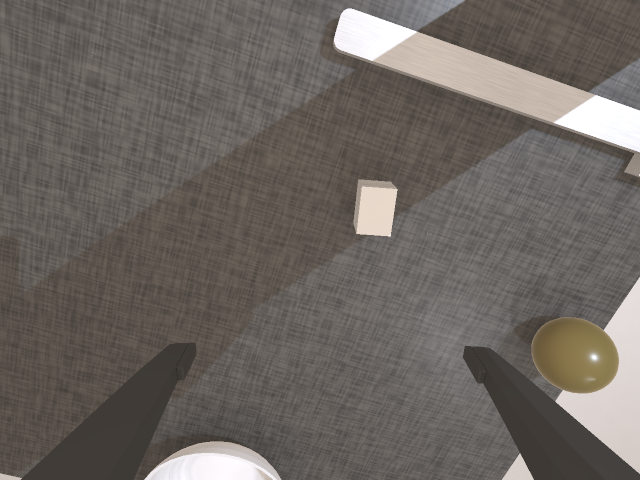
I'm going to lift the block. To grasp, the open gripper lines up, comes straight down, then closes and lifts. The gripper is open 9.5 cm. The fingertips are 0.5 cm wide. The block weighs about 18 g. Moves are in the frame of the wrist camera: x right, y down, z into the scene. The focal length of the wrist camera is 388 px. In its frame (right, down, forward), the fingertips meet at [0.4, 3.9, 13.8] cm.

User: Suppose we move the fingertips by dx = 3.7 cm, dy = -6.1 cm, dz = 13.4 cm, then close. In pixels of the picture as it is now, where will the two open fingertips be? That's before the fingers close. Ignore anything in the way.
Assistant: [309, 206] and [445, 209]

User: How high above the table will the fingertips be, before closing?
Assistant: 1.7 cm

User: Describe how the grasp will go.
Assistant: It's held firmly, and lifts cleanly.

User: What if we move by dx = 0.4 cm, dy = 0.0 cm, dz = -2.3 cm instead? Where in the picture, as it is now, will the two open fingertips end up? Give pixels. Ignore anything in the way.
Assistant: [186, 369] and [506, 373]

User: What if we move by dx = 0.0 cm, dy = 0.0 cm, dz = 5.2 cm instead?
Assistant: [230, 318] and [424, 320]

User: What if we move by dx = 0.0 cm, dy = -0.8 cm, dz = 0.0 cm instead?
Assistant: [196, 324] and [463, 327]

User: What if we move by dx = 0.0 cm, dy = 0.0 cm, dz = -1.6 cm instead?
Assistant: [180, 362] and [481, 365]
